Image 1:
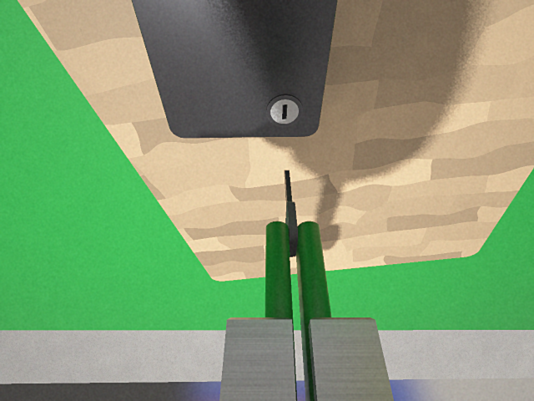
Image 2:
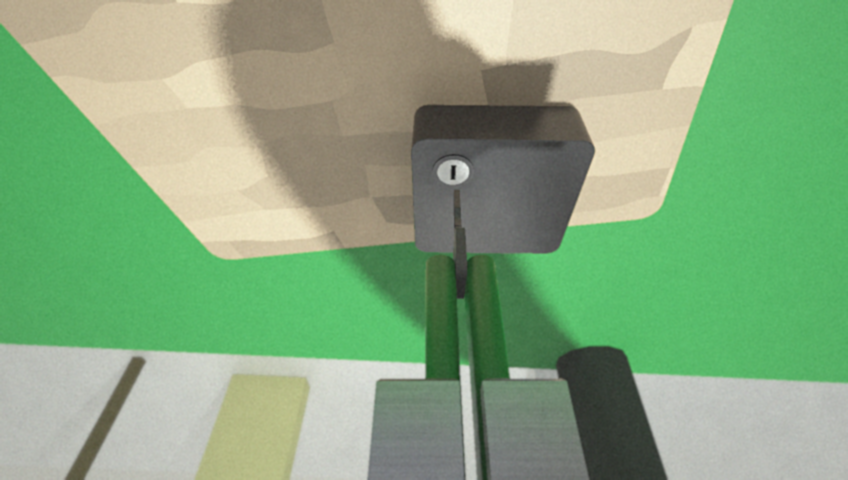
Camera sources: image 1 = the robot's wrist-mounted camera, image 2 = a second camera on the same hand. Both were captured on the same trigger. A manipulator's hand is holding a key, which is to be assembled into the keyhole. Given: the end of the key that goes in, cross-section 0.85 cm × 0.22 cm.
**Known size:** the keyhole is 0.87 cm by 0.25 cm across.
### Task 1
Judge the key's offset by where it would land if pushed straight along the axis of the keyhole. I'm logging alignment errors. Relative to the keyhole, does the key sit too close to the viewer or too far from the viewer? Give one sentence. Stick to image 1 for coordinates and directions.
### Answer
It sits too far from the viewer.
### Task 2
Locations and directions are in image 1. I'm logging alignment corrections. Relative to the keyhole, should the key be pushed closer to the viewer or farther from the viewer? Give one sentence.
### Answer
It should be pushed closer to the viewer.
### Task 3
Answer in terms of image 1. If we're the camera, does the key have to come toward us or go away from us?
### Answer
toward us
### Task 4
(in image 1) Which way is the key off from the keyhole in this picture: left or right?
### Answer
left
